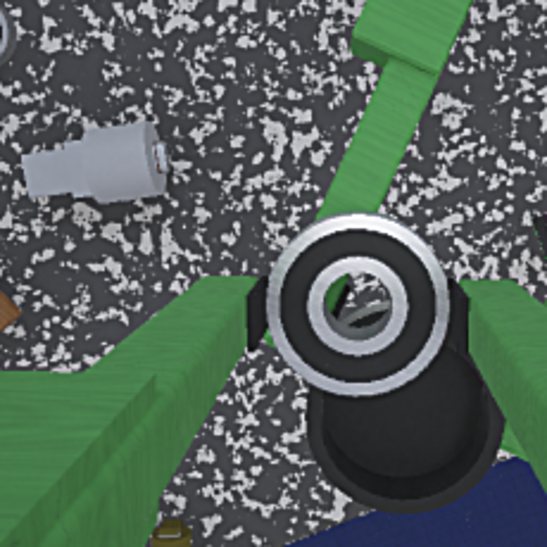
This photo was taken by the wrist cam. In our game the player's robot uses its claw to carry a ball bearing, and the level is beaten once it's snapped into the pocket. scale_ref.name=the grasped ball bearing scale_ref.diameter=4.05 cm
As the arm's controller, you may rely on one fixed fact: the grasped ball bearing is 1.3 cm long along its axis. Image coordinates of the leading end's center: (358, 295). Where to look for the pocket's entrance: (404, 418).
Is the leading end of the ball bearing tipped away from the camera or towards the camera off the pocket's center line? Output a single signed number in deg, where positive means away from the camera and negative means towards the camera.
0

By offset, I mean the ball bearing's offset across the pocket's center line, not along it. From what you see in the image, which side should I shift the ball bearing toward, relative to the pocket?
The right

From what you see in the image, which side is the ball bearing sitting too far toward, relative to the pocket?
The left

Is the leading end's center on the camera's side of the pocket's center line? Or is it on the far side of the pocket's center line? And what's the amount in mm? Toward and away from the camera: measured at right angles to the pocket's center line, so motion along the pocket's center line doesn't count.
31 mm to the camera's side

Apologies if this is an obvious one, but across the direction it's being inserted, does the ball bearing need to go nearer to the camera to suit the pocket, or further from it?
further
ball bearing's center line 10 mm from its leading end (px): (357, 304)
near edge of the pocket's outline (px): (396, 335)
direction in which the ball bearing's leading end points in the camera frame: [0.01, -0.10, 1.00]
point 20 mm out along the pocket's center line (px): (410, 453)
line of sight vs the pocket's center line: 21 deg
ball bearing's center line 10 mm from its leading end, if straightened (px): (357, 304)
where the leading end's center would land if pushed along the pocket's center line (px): (358, 294)
